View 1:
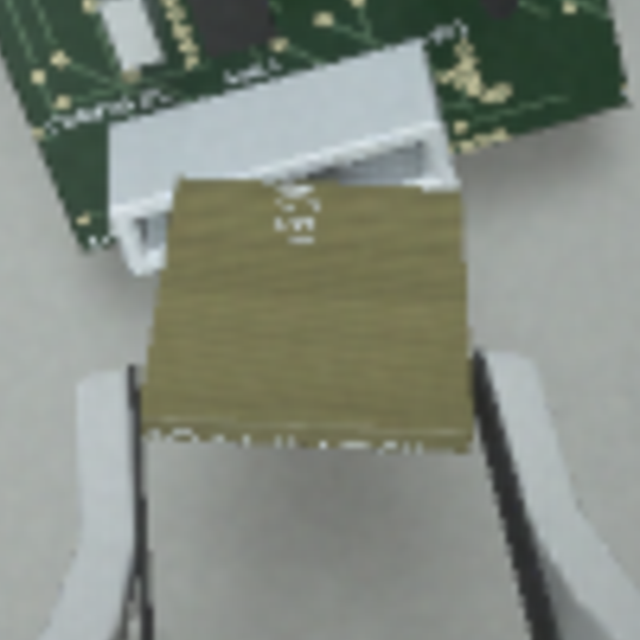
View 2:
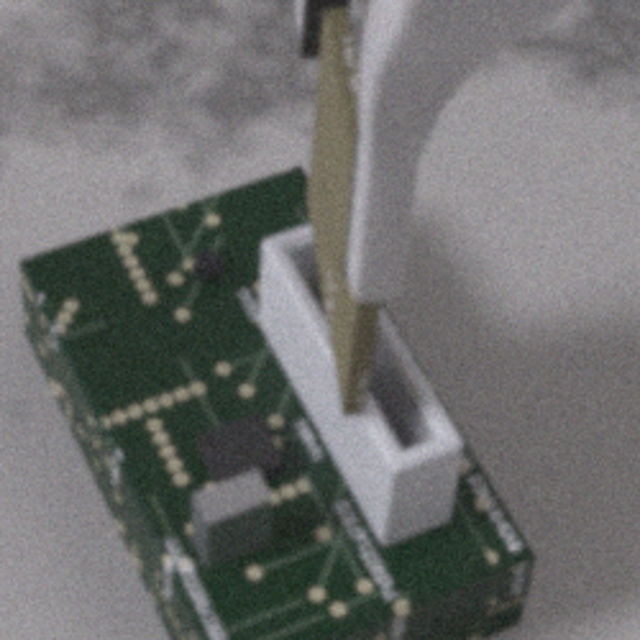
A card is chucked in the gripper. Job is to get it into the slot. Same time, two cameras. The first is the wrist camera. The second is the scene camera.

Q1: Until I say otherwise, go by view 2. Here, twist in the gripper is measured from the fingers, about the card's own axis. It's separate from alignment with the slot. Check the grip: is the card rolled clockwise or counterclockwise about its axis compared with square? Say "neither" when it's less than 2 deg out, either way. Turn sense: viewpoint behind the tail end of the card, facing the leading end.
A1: neither
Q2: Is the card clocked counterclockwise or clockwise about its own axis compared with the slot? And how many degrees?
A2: Clockwise, 17 deg
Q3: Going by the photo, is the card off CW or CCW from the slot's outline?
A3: It's off 17° CW.
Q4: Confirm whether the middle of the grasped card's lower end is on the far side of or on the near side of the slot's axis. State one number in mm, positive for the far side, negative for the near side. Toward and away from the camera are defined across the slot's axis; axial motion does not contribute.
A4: 2.2
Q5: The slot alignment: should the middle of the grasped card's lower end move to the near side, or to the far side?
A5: Near side
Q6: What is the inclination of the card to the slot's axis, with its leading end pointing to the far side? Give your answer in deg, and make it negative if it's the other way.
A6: 6
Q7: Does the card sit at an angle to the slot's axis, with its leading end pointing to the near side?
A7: No
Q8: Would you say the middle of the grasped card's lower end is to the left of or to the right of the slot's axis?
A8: Left
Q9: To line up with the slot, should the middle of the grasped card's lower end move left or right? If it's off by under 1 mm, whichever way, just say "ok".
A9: Right
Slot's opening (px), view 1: (283, 202)
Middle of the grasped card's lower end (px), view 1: (318, 192)
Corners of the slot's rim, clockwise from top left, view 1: (134, 224), (422, 146), (432, 180), (147, 256)
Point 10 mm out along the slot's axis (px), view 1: (290, 272)
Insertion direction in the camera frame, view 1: [0.03, -0.48, 0.88]
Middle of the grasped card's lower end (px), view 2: (334, 305)
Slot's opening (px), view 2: (360, 337)
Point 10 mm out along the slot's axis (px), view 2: (367, 275)
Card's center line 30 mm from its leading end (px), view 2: (355, 132)
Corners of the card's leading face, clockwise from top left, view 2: (306, 202), (327, 200), (364, 415), (342, 417)
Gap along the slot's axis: 1.7 mm
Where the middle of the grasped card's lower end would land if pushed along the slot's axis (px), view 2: (333, 315)
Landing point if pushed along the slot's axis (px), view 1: (317, 181)
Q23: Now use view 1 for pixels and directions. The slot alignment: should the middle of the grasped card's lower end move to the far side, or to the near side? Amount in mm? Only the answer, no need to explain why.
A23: Far side, 1.8 mm
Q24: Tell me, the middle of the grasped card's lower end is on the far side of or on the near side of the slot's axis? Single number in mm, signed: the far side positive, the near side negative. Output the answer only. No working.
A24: -1.8
